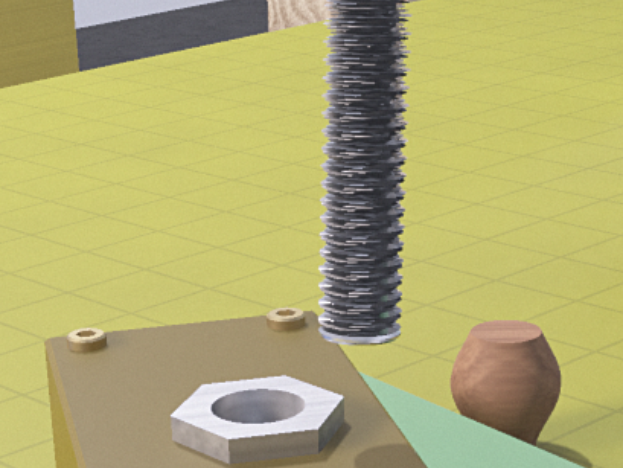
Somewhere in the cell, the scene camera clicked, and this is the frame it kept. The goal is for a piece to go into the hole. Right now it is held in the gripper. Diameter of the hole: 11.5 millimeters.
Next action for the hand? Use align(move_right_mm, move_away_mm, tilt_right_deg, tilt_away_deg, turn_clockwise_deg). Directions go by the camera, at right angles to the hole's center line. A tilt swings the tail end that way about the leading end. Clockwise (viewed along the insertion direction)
align(-12.3, 1.4, -3, -5, 0)

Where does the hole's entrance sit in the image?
[258, 406]

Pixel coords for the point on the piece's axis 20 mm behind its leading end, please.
[363, 165]

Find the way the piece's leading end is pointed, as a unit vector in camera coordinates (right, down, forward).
[-0.01, 0.95, 0.31]

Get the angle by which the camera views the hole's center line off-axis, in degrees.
69

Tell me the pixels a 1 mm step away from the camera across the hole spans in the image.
3.0

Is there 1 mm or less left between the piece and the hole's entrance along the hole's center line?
no

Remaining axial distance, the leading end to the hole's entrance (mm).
9 mm

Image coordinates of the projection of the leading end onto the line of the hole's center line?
[254, 335]

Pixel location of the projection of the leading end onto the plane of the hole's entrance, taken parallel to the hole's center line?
[361, 406]

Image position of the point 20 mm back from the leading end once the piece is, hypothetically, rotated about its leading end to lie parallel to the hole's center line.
[355, 168]
